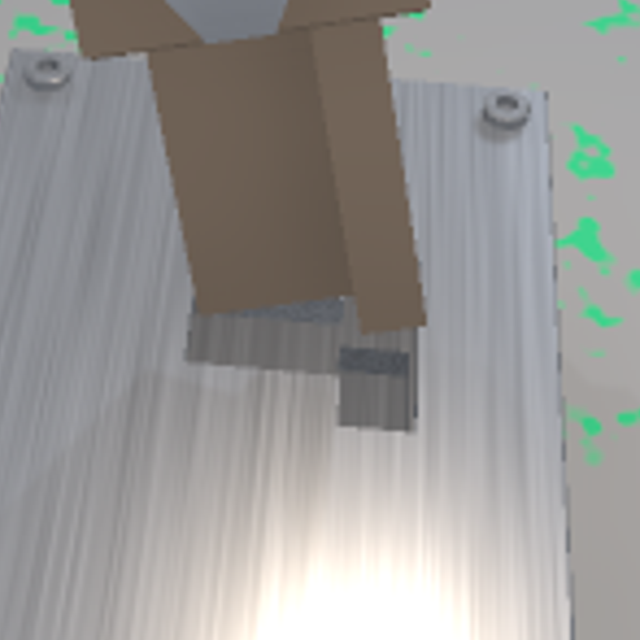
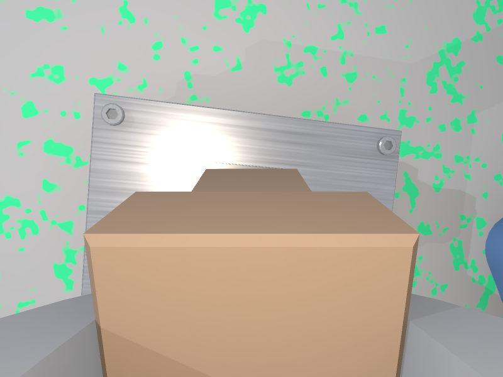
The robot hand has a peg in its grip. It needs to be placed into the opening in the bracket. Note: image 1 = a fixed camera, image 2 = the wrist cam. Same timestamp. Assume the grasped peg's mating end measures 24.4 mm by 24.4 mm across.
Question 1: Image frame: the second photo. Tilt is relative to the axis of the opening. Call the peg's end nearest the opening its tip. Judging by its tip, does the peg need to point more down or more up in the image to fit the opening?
down

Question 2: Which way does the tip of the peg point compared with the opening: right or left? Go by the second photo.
Right

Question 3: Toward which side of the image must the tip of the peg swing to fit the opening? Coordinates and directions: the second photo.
Left

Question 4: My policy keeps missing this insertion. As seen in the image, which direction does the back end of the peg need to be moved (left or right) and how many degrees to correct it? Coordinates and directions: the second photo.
Right, 10 degrees

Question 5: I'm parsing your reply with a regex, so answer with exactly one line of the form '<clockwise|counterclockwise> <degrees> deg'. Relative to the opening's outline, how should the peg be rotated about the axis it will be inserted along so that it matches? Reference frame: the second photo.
clockwise 6 deg
